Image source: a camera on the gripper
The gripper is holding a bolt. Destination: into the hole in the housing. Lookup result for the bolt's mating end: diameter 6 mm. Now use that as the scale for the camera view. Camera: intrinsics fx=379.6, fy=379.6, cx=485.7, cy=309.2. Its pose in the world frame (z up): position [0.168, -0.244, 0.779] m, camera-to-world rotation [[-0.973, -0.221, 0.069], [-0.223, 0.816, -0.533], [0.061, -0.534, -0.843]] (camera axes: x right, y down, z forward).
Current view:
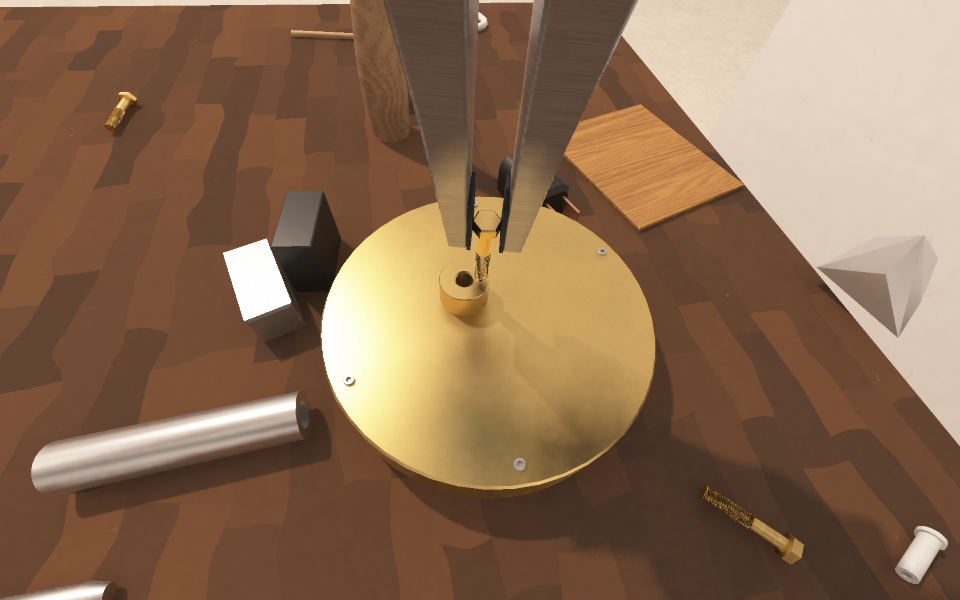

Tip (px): (480,277)
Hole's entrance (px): (464,279)
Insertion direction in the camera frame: [-0.06, 0.53, 0.84]
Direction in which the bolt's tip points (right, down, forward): [-0.08, 0.44, 0.90]
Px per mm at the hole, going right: 2.3
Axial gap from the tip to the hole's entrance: 3.6 mm
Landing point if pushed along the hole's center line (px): (479,282)
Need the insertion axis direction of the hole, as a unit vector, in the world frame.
[0.00, 0.00, -1.00]
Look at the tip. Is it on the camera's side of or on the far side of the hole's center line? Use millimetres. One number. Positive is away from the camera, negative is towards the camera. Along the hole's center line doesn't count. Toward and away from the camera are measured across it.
-1.3
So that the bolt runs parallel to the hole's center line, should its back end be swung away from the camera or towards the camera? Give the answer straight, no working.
Away
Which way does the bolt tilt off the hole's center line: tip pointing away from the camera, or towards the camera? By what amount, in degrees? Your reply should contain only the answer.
Away, 6 degrees
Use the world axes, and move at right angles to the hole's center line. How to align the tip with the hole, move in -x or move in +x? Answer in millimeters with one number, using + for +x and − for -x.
7.0
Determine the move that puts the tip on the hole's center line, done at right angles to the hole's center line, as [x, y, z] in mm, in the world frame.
[7.0, 0.1, 0.0]
